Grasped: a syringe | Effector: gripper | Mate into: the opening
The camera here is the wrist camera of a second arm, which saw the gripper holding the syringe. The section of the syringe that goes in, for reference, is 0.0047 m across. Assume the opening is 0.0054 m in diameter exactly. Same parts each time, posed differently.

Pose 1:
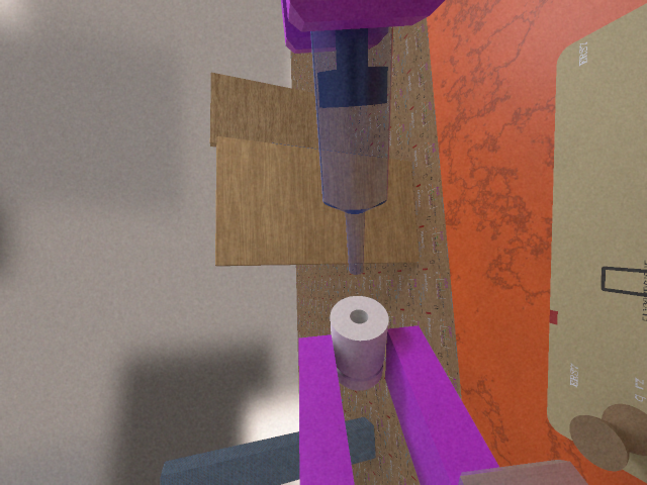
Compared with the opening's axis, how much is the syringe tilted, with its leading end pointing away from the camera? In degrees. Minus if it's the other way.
-7
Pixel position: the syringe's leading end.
(356, 270)
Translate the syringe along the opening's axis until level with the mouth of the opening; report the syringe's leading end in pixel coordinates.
(355, 315)

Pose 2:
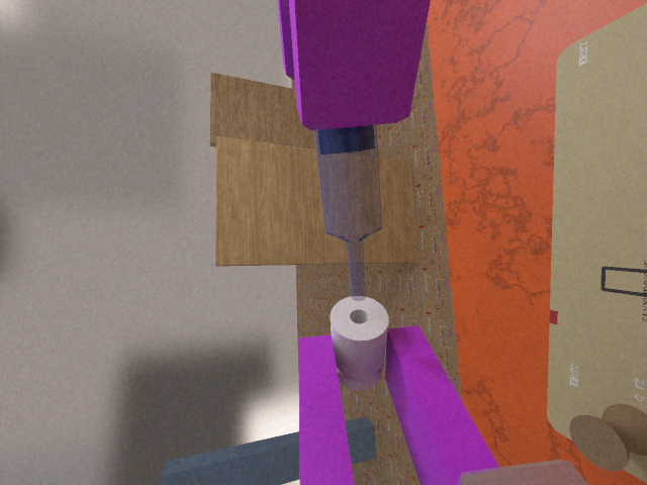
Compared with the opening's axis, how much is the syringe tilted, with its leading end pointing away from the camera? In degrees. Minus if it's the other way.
-19
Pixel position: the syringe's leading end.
(358, 297)
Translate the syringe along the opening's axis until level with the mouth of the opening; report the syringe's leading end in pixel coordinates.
(358, 316)

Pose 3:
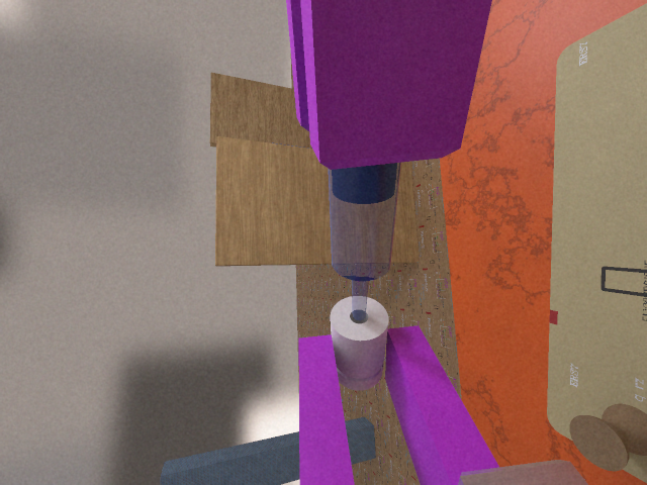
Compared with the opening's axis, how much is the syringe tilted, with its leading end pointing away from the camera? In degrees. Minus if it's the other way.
0
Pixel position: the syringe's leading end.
(359, 315)
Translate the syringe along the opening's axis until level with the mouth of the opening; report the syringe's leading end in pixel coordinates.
(359, 316)

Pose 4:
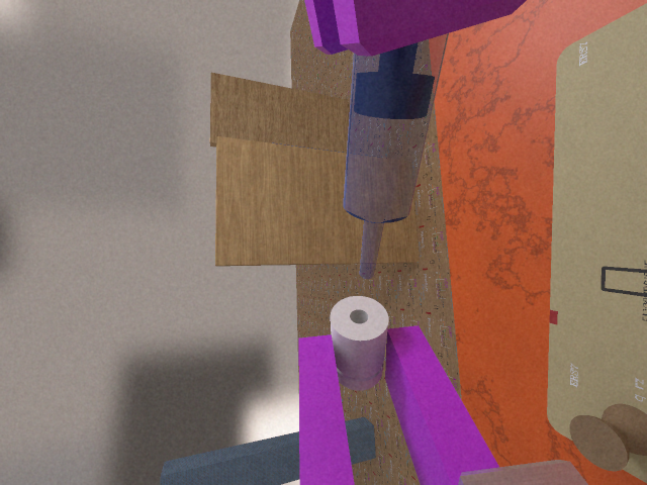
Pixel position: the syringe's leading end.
(366, 274)
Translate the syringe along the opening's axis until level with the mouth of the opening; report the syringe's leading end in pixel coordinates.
(364, 316)

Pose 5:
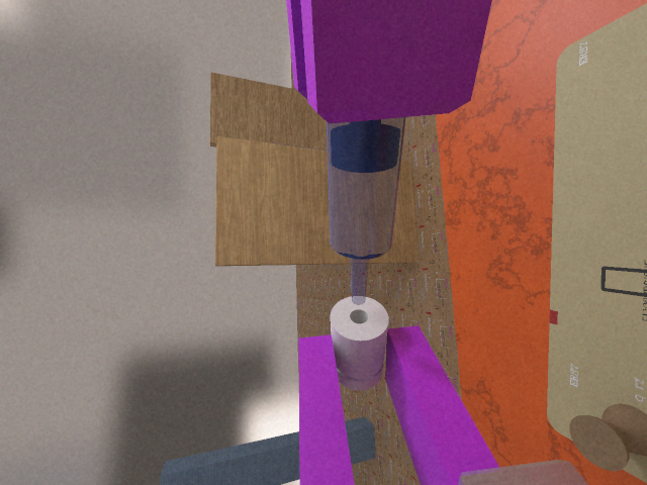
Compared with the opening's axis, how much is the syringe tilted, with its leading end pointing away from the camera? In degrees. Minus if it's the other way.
0
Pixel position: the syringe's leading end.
(358, 300)
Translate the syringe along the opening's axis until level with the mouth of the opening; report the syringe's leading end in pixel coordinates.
(357, 316)

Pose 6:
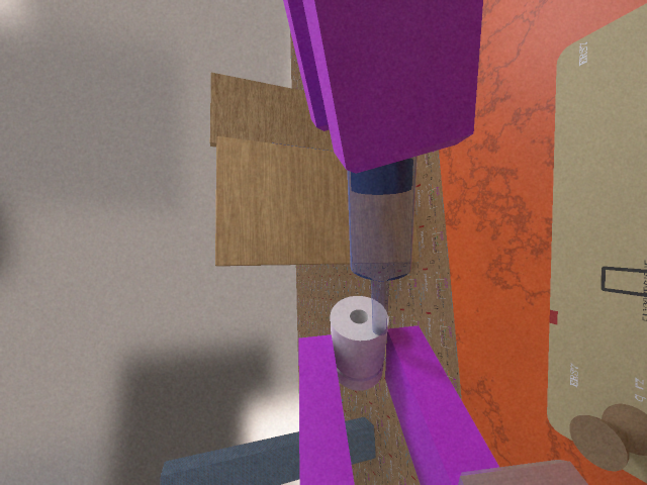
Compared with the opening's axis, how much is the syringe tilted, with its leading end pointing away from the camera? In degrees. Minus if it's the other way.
-12
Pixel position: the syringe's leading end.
(379, 330)
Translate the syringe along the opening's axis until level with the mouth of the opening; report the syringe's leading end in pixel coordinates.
(379, 332)
